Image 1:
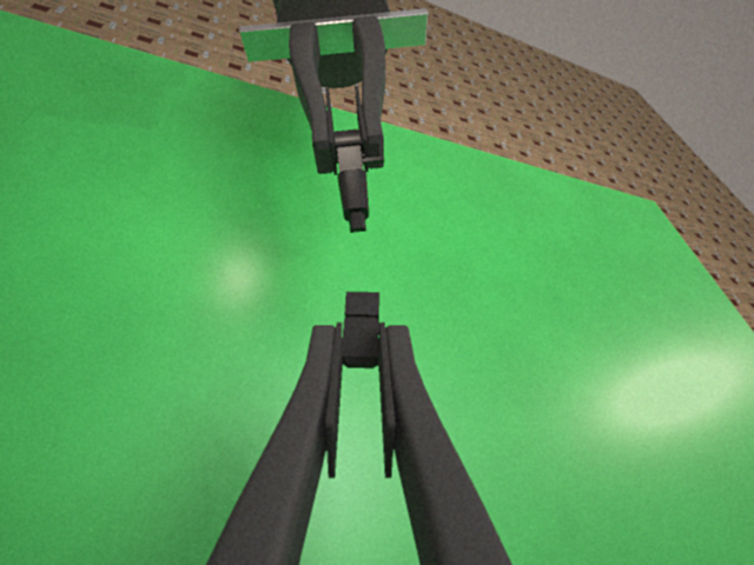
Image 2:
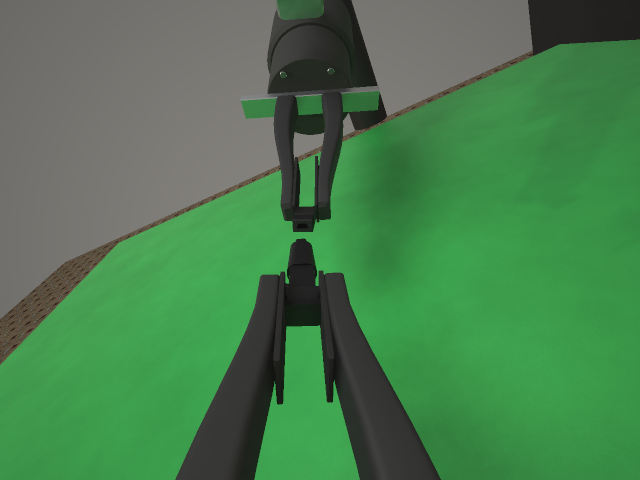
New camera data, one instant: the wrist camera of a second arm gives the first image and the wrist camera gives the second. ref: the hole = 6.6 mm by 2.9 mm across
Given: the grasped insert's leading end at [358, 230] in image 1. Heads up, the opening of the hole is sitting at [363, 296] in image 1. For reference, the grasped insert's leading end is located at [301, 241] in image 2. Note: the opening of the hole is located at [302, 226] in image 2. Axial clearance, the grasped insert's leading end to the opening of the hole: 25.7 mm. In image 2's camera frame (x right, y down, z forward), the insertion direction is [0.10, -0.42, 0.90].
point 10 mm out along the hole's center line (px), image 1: [364, 271]
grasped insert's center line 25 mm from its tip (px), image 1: [352, 182]
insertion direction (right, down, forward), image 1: [-0.03, 0.85, -0.52]
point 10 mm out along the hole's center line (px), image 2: [300, 233]
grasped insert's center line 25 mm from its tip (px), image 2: [301, 269]
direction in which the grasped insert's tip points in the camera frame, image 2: [-0.04, -0.46, 0.89]
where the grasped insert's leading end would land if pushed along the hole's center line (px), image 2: [307, 221]
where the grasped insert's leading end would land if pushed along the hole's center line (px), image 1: [354, 291]

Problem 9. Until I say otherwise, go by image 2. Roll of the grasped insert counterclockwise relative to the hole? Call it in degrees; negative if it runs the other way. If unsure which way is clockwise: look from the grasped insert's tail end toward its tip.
-2

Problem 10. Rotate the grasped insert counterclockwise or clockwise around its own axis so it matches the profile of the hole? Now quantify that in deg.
2° counterclockwise

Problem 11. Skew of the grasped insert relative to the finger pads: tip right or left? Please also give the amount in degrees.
0°

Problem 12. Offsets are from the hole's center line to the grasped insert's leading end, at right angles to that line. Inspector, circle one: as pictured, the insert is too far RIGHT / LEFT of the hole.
Right

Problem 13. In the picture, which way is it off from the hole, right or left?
right

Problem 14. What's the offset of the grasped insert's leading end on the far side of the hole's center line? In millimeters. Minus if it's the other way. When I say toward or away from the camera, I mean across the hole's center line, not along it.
-3.6

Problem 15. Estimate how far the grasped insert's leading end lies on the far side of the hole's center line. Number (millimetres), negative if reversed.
-3.6

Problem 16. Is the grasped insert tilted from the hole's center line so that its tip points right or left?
left

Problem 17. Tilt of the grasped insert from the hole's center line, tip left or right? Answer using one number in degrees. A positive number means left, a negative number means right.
+8
